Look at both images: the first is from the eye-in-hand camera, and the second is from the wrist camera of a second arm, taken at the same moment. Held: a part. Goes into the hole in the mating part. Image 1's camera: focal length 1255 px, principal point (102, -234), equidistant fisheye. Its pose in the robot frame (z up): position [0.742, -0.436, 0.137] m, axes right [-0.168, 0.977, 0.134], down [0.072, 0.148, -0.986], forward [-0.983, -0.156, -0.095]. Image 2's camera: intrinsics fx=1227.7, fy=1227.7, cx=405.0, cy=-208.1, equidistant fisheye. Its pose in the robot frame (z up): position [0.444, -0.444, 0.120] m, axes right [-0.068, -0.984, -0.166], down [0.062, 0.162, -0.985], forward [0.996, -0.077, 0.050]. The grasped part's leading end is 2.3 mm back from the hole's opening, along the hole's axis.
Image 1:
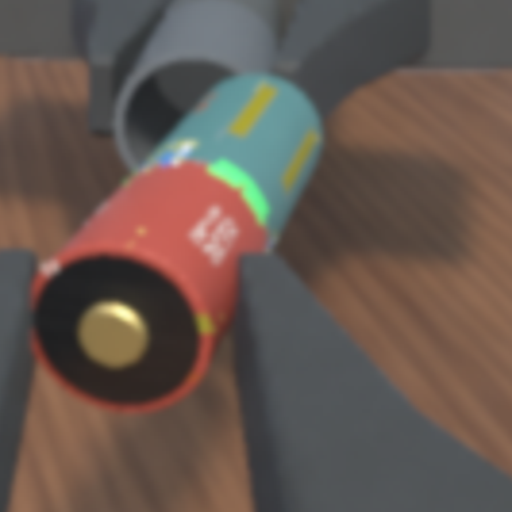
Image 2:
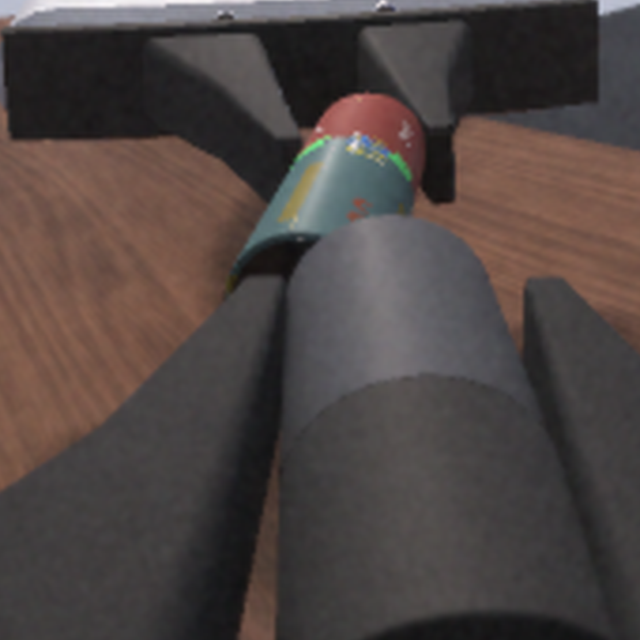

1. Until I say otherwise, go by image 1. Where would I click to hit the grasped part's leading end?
(257, 135)
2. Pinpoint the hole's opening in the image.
(193, 126)
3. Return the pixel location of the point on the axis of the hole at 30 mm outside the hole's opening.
(170, 197)
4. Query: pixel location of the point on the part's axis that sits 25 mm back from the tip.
(216, 193)
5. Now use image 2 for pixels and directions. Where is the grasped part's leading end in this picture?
(304, 308)
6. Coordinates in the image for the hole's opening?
(389, 311)
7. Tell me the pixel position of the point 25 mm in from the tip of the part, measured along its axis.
(335, 232)
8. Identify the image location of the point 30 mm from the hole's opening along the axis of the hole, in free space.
(374, 219)
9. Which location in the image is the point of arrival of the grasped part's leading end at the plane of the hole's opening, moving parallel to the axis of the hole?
(304, 316)
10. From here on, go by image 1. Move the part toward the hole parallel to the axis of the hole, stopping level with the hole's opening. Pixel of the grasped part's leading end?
(258, 130)
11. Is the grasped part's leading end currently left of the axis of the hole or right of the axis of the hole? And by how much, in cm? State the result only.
0.92 cm right
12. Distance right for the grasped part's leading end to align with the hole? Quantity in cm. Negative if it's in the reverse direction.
-0.92
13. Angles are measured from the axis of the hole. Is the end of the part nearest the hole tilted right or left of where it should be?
right
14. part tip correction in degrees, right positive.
-9.1
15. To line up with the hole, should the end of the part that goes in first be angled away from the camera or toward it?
away
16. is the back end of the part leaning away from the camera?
yes
